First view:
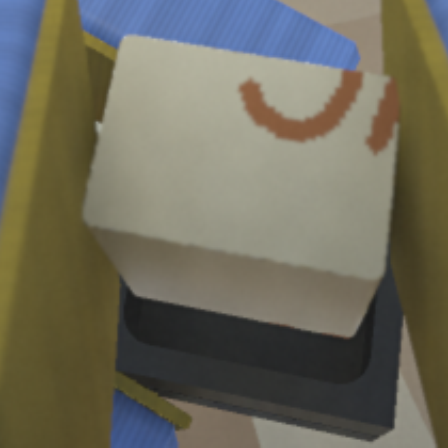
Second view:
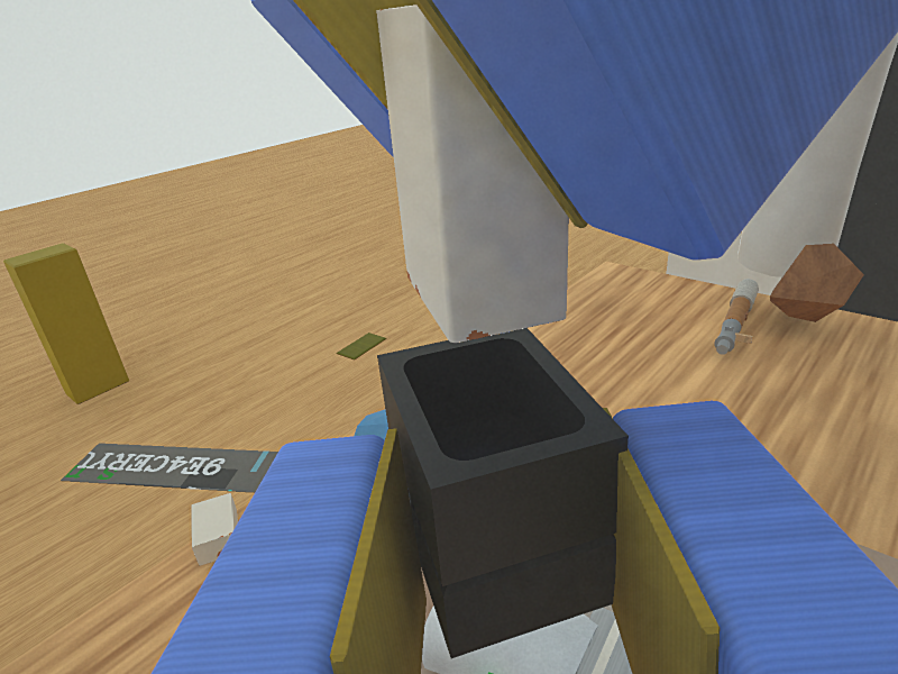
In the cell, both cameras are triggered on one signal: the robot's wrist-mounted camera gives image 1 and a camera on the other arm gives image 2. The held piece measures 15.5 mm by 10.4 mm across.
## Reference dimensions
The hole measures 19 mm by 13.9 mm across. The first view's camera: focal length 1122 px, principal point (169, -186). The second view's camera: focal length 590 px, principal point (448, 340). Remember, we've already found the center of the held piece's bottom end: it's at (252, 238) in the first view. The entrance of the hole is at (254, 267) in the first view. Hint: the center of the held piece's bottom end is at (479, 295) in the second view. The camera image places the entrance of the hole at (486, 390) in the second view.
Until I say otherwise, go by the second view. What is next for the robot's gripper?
It's lined up and straight, so push it straight in.
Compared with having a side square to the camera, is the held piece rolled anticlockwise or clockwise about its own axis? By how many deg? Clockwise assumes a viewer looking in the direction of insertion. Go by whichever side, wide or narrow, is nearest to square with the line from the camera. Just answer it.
anticlockwise, 18.3°
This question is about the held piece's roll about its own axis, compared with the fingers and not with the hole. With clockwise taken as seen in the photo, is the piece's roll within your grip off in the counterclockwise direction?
No
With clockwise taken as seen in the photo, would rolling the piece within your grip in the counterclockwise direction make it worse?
No
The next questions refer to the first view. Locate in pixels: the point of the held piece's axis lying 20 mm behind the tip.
(245, 166)
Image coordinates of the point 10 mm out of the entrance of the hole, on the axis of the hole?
(252, 242)
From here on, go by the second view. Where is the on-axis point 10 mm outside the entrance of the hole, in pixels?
(481, 301)
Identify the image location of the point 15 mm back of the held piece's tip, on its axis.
(470, 125)
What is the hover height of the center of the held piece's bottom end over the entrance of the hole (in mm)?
10.6 mm
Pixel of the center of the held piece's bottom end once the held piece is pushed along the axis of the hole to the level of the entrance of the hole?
(484, 390)
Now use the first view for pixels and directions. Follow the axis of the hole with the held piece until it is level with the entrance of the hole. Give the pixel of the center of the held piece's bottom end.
(254, 265)
